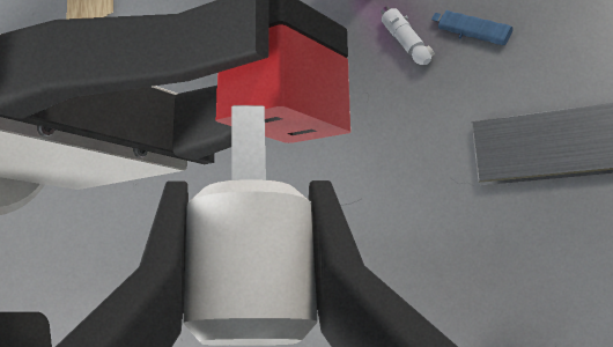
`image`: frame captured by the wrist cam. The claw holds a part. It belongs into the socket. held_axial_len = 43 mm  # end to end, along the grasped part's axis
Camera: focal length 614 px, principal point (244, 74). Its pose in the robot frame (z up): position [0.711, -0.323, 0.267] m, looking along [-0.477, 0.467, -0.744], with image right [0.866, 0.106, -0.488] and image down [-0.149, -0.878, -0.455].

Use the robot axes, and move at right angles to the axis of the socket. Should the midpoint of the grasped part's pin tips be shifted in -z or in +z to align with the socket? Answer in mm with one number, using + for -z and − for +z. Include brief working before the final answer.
Move right ≈ 8.1 mm, along [0.88, 0.08, -0.46]
Move away from the camera ≈ 10.2 mm, along [-0.47, 0.15, -0.87]
z: 8.1 × -0.46 + 10.2 × -0.87 = -12.6 mm
=> 12.6

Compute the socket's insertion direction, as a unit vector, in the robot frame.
[0.00, 0.99, 0.17]

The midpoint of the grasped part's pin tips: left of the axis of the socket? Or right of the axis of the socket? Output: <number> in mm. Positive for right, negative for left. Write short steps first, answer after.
Tip at (247, 118), socket at (285, 126)
Gap along the axis ≈ 1.0 mm
Pushed straight in, it lands at (247, 113)
Its miss has a component of 37.7 px left
Scale that way ≈ 4.65 px/mm
Offset = 37.7 / 4.65 = 8.1 mm
=> -8.1

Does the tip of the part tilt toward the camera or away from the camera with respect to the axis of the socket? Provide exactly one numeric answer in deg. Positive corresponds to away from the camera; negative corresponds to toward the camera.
6

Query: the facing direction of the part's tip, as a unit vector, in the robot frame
[-0.08, 0.99, 0.09]

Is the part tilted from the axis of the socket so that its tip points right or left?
left

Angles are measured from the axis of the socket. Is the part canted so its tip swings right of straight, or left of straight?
Left

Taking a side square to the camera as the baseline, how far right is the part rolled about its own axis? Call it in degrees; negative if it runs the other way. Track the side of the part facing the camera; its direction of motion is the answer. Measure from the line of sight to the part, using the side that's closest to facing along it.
2

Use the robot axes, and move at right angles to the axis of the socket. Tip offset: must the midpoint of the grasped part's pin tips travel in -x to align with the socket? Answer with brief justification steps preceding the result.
Move right ≈ 8.1 mm, along [0.88, 0.08, -0.46]
Move away from the camera ≈ 10.2 mm, along [-0.47, 0.15, -0.87]
x: 8.1 × 0.88 + 10.2 × -0.47 = 2.3 mm
=> no

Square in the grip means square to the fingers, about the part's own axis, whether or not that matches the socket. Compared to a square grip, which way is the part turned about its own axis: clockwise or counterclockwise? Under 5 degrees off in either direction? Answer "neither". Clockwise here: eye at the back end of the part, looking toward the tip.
neither

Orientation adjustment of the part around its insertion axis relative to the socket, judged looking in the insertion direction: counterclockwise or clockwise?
counterclockwise

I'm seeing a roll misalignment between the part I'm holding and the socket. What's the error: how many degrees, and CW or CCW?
42° CW

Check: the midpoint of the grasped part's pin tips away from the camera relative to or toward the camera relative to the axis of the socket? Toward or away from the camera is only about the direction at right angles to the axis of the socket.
toward

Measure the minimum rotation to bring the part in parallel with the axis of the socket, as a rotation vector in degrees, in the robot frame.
[5, 1, -5]
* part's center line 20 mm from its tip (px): (248, 214)
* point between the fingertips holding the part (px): (248, 214)
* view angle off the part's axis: 68 degrees
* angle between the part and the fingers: 40 degrees
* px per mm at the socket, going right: 4.5
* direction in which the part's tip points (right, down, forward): [-0.01, -0.90, 0.44]
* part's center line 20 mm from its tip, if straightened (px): (245, 216)
